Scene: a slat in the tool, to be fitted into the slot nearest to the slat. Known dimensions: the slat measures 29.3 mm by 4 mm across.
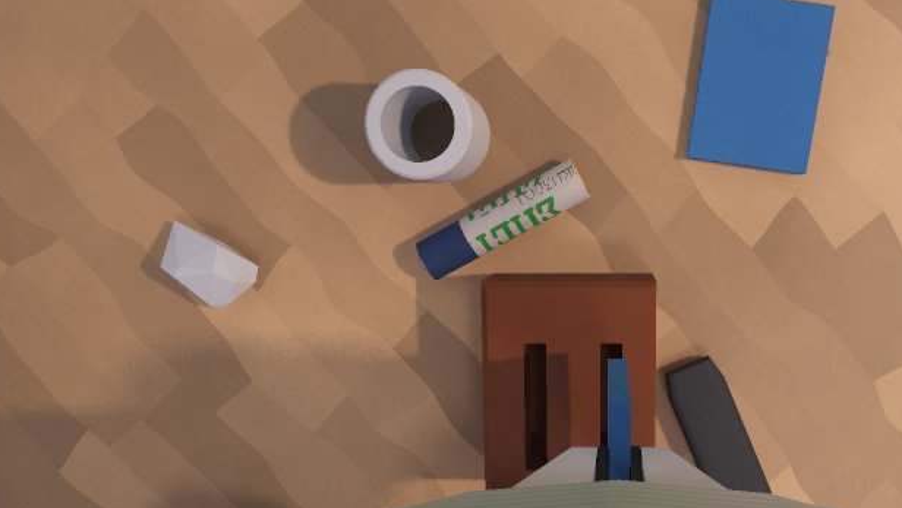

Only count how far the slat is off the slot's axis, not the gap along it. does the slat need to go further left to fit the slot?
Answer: yes
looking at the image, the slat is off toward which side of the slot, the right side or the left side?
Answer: the right side
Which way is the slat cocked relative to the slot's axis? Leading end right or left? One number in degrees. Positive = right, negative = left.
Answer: -1
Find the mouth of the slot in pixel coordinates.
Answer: (611, 407)
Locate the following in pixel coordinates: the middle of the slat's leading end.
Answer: (616, 425)
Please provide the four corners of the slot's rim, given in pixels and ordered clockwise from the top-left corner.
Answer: (600, 343), (622, 343), (622, 471), (600, 471)
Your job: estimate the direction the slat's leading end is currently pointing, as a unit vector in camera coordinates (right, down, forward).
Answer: [0.01, -0.17, 0.98]
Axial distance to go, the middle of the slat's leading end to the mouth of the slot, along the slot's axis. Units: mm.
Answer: Can't tell exactly from nearly end-on: about 9 to 32 mm. A side view would settle it.
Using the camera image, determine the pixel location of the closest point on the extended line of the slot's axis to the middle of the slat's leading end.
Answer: (610, 423)
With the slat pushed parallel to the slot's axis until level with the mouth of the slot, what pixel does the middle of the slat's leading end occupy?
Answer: (616, 409)
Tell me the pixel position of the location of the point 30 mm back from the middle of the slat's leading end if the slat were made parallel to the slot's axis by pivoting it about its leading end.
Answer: (617, 463)
